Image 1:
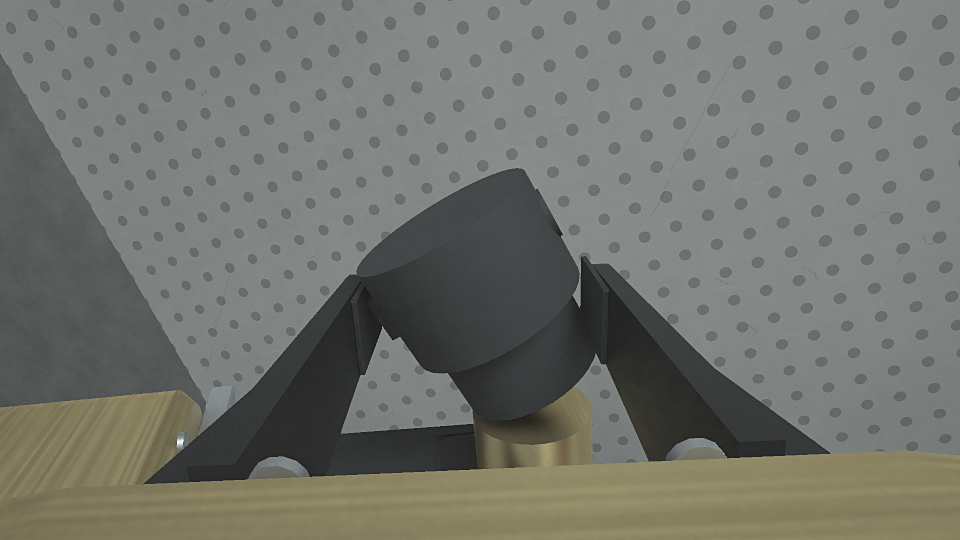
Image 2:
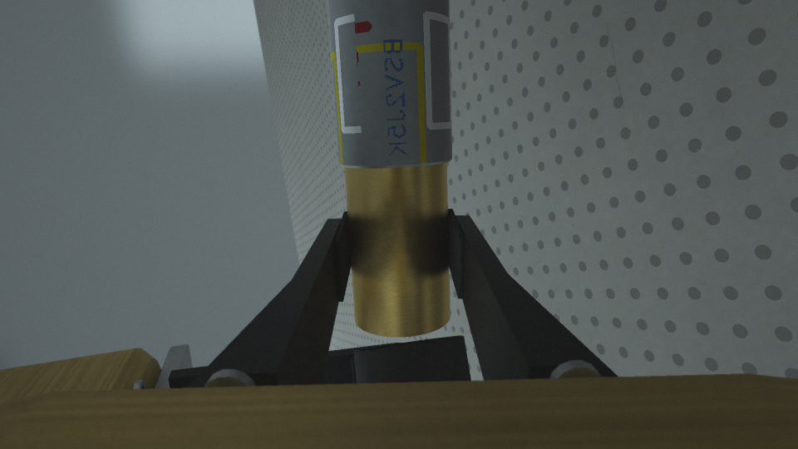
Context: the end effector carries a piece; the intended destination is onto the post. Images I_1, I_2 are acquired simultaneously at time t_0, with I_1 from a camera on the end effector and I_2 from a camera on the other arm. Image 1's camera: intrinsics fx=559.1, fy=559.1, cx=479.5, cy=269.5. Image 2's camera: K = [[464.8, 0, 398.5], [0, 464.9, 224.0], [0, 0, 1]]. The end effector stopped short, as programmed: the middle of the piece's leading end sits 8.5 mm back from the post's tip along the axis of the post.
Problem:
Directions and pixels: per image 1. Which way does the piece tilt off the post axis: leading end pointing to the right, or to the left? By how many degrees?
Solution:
right, 25°

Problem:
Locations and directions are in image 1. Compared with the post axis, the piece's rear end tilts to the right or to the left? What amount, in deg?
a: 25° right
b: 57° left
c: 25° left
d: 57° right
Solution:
c
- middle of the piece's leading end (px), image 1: (532, 369)
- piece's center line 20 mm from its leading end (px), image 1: (485, 294)

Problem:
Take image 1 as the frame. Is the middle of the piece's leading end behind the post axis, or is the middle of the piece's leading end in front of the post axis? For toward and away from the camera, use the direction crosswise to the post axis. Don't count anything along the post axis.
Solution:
behind

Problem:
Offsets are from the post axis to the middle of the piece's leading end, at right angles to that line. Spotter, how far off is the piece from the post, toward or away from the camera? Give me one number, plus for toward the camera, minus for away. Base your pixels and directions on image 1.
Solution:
-1.6 mm
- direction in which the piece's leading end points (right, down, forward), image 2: [-0.14, -0.97, 0.22]
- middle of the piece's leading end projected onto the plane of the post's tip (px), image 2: (407, 314)

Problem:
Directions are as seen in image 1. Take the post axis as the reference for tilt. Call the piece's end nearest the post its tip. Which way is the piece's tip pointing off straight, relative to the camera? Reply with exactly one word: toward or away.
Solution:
away

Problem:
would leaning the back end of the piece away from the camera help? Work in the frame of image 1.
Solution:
yes
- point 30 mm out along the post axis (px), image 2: (407, 415)
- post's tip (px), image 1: (531, 408)
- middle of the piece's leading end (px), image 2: (408, 343)
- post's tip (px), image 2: (402, 315)
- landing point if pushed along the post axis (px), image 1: (534, 403)
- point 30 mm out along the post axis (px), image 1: (524, 277)

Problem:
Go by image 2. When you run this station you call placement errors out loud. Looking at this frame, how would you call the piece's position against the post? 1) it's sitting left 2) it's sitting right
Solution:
2

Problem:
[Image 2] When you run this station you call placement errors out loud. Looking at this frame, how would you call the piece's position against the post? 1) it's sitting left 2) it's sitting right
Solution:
2
